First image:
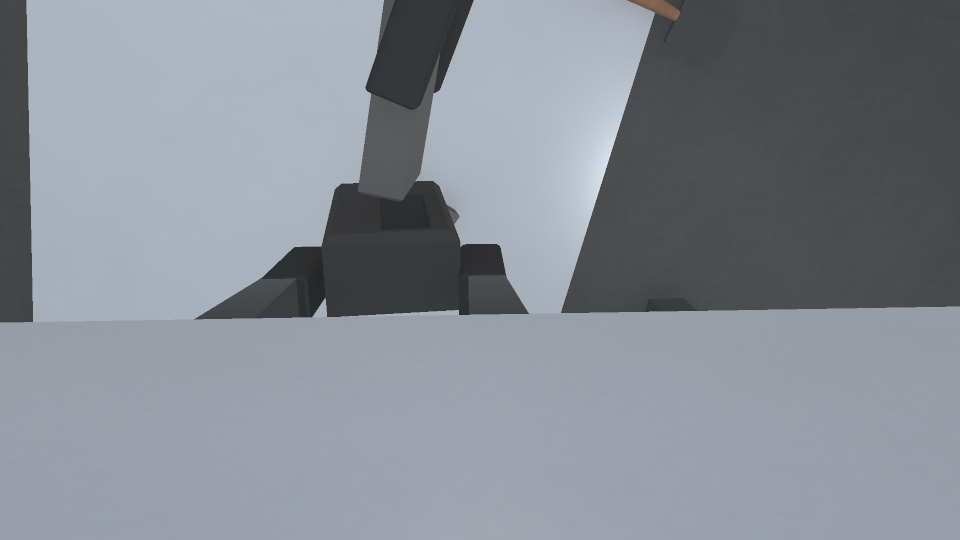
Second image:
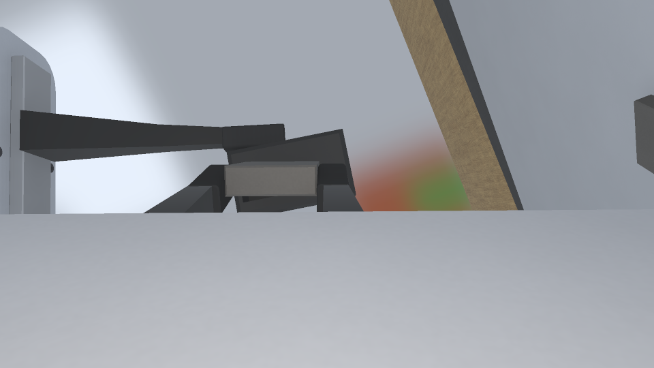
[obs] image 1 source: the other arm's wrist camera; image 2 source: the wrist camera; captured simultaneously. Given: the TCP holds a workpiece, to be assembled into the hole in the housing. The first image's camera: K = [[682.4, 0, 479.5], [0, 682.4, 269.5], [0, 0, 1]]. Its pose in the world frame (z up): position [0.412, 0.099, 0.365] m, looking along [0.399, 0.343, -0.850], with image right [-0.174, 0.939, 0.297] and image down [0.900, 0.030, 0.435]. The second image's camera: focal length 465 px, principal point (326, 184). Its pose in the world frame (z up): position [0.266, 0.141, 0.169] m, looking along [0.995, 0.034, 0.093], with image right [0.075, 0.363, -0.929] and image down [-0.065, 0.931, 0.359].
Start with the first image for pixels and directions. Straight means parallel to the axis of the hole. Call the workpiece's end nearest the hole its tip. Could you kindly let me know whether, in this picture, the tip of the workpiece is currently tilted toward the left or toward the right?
The tip is tilted toward the left.
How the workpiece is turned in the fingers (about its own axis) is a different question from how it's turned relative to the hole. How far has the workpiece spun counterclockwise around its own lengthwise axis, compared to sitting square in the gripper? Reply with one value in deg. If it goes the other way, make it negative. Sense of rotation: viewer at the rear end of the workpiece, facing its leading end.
0.0
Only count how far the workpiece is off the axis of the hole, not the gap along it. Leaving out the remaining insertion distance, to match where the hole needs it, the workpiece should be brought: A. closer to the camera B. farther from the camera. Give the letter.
A
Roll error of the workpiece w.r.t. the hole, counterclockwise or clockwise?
Clockwise
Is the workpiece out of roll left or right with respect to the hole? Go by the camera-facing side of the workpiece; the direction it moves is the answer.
Left
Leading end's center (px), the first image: (391, 184)
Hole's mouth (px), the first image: (403, 210)
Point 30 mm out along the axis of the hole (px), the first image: (398, 85)
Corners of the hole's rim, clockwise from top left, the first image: (379, 195), (422, 193), (431, 228), (380, 230)
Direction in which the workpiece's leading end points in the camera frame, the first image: [-0.19, 0.92, 0.33]
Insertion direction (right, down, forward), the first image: [0.00, 0.94, 0.35]
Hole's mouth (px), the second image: (276, 182)
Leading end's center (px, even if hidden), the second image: (283, 173)
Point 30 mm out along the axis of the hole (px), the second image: (266, 173)
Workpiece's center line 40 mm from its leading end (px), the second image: (272, 179)
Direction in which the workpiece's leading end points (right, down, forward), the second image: [0.00, -0.08, 1.00]
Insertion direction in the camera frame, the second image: [0.02, 0.11, 0.99]
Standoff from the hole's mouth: 5.7 mm
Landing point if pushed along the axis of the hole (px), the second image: (284, 175)
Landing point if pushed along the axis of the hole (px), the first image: (392, 206)
